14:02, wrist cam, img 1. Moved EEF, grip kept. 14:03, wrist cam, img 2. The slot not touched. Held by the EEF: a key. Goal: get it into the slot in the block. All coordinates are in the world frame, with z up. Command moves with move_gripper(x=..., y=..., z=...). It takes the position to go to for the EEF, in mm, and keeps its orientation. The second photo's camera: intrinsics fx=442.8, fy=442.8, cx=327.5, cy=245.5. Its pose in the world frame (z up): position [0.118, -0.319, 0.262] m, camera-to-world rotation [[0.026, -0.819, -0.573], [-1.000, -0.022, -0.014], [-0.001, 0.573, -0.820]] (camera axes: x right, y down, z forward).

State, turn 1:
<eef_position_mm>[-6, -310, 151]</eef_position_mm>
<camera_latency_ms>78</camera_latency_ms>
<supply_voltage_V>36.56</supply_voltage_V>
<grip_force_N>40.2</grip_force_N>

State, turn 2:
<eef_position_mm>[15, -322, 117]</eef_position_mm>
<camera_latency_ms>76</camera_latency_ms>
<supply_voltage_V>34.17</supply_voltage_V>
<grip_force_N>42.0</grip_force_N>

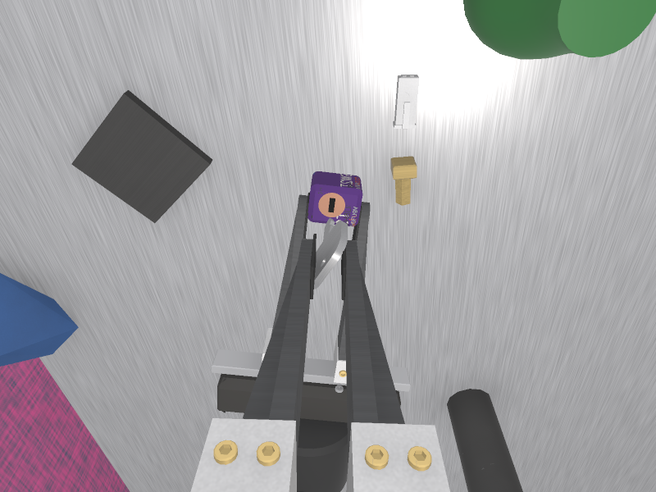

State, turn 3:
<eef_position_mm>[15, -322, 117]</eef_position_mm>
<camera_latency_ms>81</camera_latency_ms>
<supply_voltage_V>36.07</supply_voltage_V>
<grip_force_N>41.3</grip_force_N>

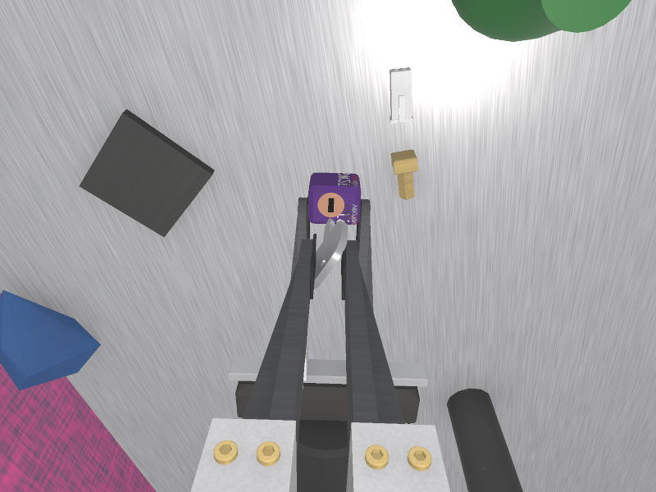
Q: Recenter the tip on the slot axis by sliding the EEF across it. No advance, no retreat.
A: move_gripper(x=19, y=-322, z=117)
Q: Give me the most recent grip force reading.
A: 41.3 N
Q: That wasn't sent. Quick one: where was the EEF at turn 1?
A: [-6, -310, 151]
